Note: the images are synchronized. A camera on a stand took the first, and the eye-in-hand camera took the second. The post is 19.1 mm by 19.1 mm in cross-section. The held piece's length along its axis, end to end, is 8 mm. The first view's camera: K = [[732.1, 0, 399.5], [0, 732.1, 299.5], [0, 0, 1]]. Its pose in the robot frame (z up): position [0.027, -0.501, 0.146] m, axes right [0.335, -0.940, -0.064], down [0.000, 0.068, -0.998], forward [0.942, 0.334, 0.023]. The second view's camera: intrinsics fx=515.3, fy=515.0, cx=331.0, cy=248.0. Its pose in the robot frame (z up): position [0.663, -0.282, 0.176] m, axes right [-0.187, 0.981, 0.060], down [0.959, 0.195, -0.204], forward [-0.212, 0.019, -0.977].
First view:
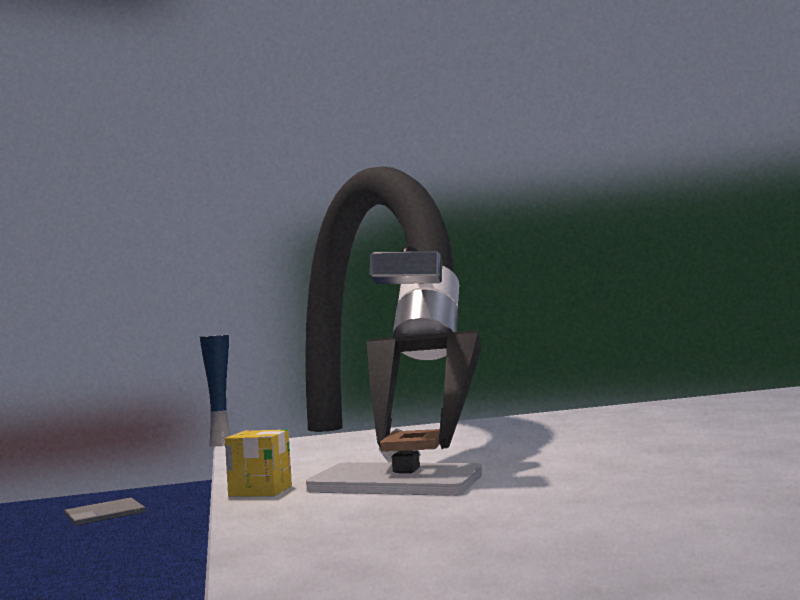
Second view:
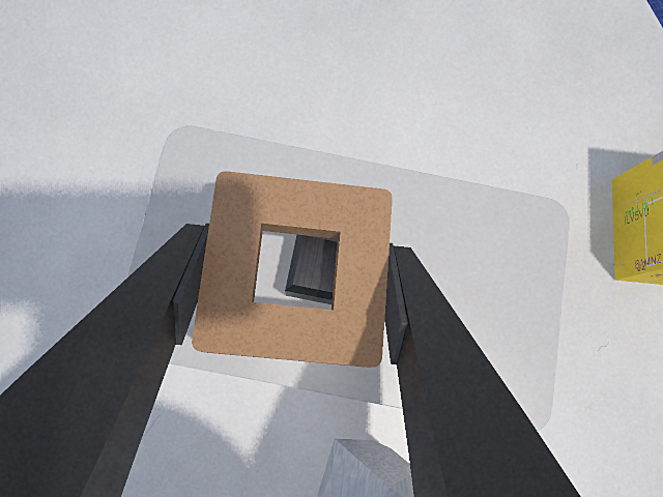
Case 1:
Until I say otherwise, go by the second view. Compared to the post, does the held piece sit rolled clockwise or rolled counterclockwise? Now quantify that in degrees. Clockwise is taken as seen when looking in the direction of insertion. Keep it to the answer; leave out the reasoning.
6 degrees counterclockwise
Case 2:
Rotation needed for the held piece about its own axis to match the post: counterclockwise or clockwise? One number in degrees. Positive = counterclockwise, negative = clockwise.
-6
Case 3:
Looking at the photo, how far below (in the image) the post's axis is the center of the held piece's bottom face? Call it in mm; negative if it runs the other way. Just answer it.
+3
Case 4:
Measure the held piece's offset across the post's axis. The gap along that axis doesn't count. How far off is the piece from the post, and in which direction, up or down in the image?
3 mm down
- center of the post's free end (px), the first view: (405, 451)
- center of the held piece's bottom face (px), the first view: (414, 444)
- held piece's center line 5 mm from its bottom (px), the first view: (413, 438)
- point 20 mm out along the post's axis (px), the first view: (403, 429)
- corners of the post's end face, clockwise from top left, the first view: (394, 453), (400, 450), (416, 450), (410, 453)
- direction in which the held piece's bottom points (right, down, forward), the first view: [0.09, 1.00, 0.00]
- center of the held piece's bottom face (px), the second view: (296, 271)
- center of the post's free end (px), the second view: (323, 264)
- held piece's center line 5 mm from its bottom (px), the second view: (296, 268)
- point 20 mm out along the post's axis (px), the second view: (326, 251)
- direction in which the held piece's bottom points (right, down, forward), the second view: [-0.09, 0.23, 0.97]
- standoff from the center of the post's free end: 6 mm
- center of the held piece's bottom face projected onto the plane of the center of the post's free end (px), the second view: (296, 274)
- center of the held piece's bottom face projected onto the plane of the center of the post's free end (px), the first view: (414, 450)
